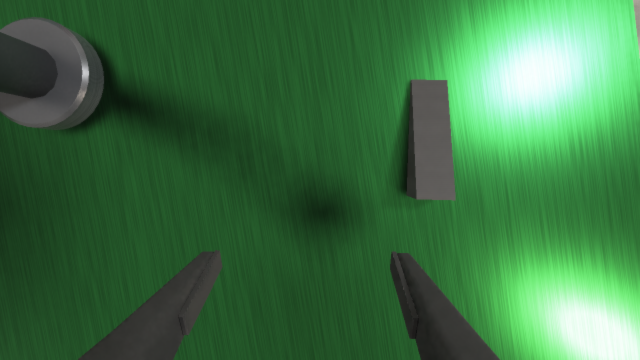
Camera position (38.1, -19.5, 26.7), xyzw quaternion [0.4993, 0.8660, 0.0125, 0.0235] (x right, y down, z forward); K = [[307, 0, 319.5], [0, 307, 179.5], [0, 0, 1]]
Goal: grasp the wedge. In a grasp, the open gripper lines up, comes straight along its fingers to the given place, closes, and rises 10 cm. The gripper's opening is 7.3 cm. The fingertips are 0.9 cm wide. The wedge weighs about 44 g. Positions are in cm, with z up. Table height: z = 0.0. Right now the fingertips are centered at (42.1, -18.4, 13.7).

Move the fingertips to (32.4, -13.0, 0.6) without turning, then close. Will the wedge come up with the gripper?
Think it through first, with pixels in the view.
Open fingertips: (386, 145) and (473, 145)
Their height above the table: 0.6 cm
Way in: clear.
The fingers overlap it by 1.8 cm from their tips.
Width at the pads: 2.9 cm
Once gripped, the pads press on it head-on.
Weight: about 44 g
Center of mass: (429, 154)
The pads can hold that.
Answer: Yes.

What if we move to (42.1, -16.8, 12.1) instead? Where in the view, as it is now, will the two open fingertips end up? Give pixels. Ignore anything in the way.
(261, 265) and (413, 266)

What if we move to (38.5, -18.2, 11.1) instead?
(275, 185) and (418, 185)

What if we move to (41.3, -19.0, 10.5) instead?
(239, 221) and (376, 222)

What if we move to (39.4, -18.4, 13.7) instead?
(252, 204) and (423, 205)

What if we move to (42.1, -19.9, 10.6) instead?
(216, 227) and (353, 227)

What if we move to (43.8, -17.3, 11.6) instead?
(238, 284) and (383, 286)

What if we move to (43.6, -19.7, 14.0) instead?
(174, 275) and (346, 277)
